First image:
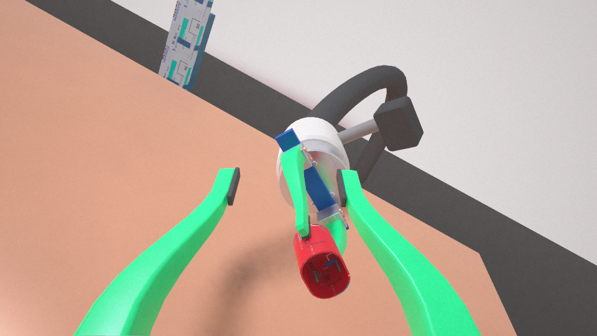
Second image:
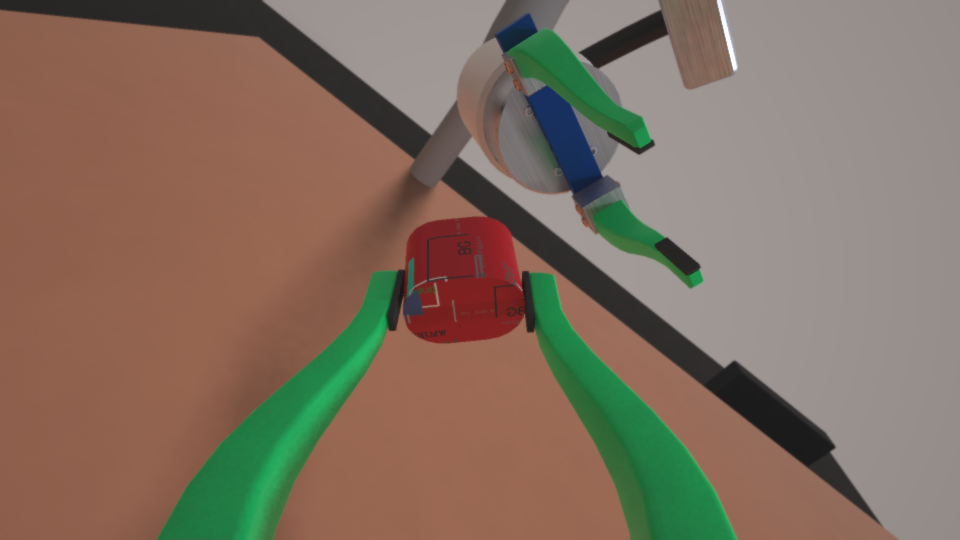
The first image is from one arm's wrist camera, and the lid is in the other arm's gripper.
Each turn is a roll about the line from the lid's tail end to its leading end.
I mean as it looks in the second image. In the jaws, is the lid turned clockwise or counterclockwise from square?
counterclockwise
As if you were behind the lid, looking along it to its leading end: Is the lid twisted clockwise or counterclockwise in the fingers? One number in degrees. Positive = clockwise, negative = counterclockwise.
-5
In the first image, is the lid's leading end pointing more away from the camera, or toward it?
toward
